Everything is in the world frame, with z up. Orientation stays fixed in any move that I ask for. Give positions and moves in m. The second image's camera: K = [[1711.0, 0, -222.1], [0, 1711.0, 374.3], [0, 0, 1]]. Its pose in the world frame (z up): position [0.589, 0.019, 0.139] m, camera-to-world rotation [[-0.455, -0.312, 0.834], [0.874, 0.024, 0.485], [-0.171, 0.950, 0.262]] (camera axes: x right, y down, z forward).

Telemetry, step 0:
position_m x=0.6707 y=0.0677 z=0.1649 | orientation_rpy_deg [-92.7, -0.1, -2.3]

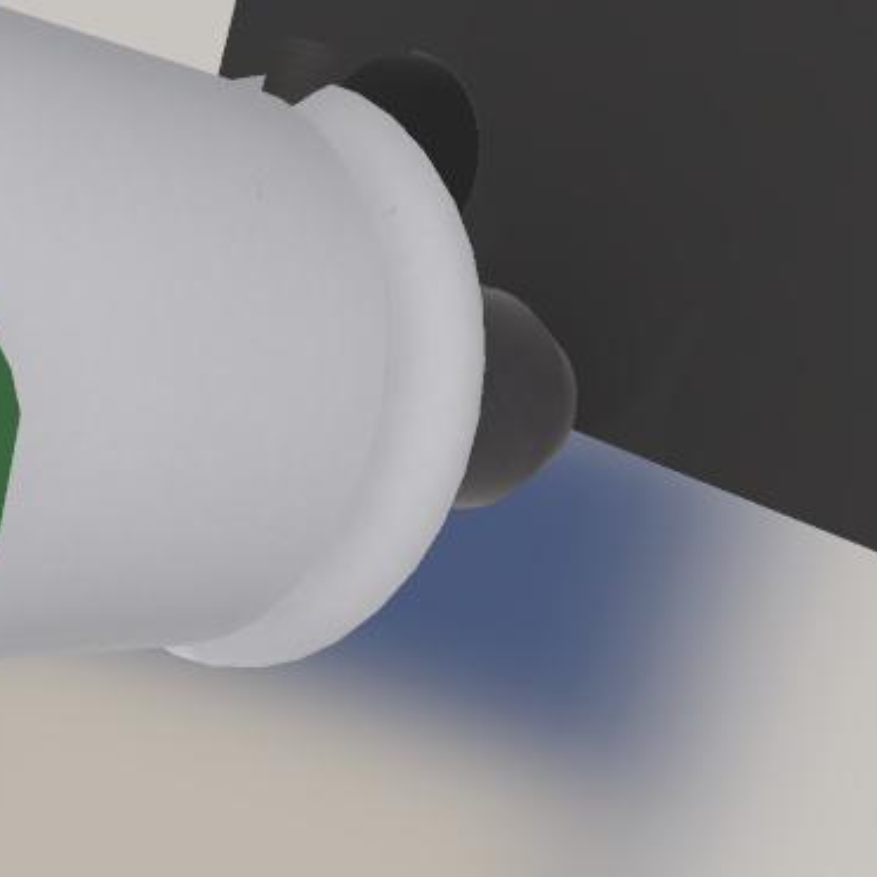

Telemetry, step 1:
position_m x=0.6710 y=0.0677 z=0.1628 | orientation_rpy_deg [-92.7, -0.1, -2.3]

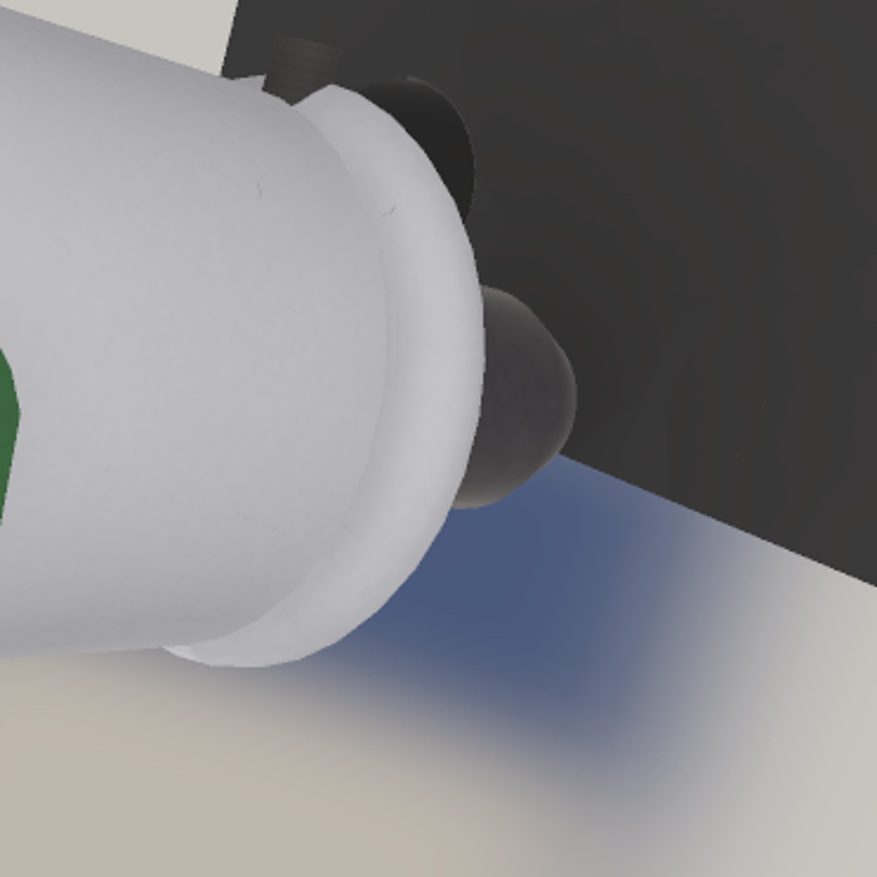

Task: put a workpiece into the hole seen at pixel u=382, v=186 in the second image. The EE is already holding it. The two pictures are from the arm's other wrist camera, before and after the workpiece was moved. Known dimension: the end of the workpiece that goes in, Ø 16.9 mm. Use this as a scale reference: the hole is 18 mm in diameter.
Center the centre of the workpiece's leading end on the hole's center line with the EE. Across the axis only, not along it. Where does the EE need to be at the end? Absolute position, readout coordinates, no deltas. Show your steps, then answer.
Now at x=0.6710 y=0.0677 z=0.1628
Move by x=0.0186 y=0.0000 z=-0.0129
x: 0.6710 + 0.0186 = 0.6896
y: 0.0677 + 0.0000 = 0.0677
z: 0.1628 - 0.0129 = 0.1499
Final answer: x=0.6896 y=0.0677 z=0.1499
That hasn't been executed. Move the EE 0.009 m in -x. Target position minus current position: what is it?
x=-0.0090 y=0.0000 z=0.0000
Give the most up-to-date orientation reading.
[-92.7, -0.1, -2.3]
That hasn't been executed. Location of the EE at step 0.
x=0.6707 y=0.0677 z=0.1649
